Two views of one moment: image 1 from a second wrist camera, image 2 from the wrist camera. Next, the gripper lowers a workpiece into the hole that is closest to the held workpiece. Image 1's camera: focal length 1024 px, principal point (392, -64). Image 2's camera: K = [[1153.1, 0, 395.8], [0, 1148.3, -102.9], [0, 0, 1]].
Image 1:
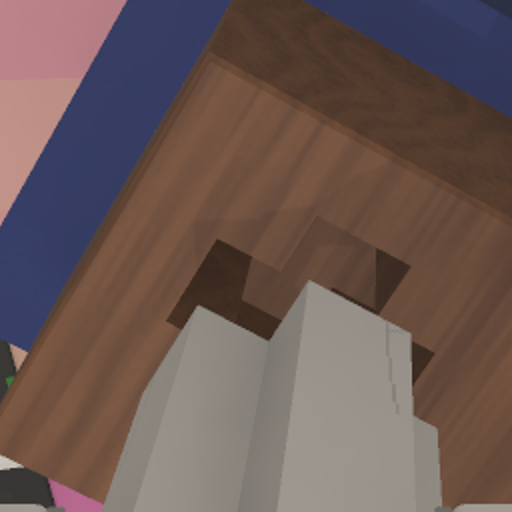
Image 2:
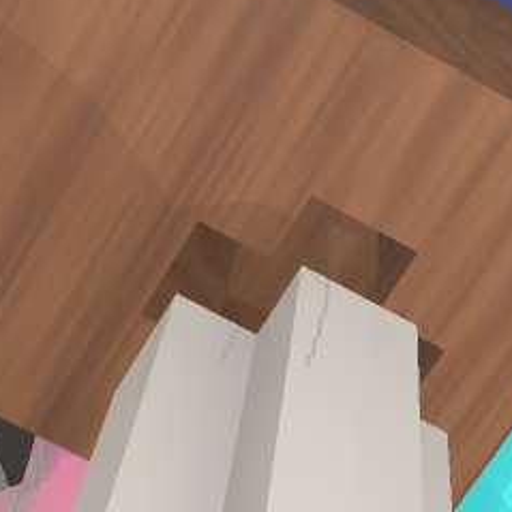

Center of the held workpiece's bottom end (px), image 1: (291, 410)
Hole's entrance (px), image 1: (301, 337)
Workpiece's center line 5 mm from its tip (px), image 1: (285, 453)
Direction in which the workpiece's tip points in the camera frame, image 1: [0.00, -0.24, 0.97]
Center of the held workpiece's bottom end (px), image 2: (281, 412)
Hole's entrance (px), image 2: (293, 332)
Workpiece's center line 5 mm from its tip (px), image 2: (275, 460)
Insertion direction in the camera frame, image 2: [0.00, -0.24, 0.97]
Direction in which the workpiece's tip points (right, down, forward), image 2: [0.00, -0.24, 0.97]
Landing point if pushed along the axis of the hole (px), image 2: (293, 332)
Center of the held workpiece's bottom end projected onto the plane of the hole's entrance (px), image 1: (301, 337)

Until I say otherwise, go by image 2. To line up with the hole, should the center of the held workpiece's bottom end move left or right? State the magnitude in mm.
0.0 mm

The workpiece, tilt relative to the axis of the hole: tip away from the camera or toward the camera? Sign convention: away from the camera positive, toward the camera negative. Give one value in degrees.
0
